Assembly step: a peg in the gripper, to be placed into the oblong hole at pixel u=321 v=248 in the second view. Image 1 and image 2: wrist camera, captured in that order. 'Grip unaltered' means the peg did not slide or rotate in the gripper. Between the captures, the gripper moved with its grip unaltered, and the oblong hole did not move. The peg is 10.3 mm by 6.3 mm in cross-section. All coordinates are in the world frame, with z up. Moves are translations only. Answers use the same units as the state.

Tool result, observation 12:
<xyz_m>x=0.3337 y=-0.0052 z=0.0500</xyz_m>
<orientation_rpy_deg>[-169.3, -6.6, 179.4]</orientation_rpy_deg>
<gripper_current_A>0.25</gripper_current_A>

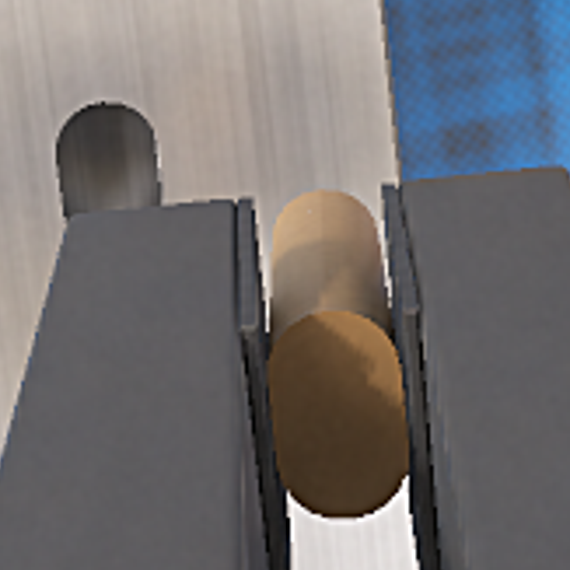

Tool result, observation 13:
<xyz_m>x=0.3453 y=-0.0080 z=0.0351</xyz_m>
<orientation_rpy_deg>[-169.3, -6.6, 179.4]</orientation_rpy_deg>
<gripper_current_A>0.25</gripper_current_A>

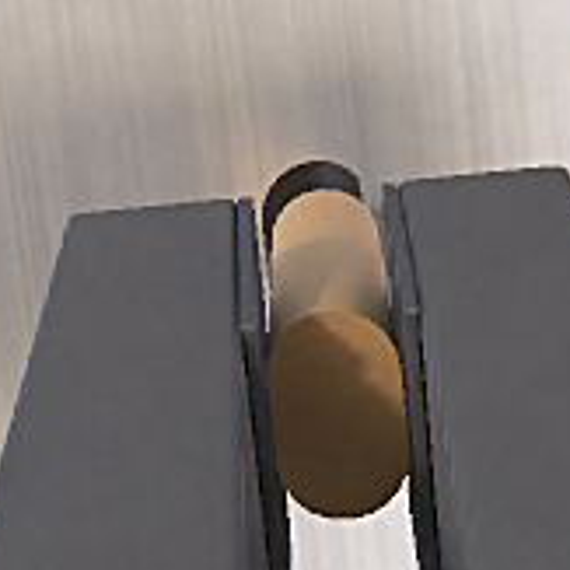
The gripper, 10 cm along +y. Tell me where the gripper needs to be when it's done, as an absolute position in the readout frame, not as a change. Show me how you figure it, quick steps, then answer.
Now at x=0.3453 y=-0.0080 z=0.0351
Move by x=0.0000 y=0.1000 z=0.0000
x: 0.3453 + 0.0000 = 0.3453
y: -0.0080 + 0.1000 = 0.0920
z: 0.0351 + 0.0000 = 0.0351
Answer: x=0.3453 y=0.0920 z=0.0351
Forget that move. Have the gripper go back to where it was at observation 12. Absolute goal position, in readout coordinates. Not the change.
x=0.3337 y=-0.0052 z=0.0500
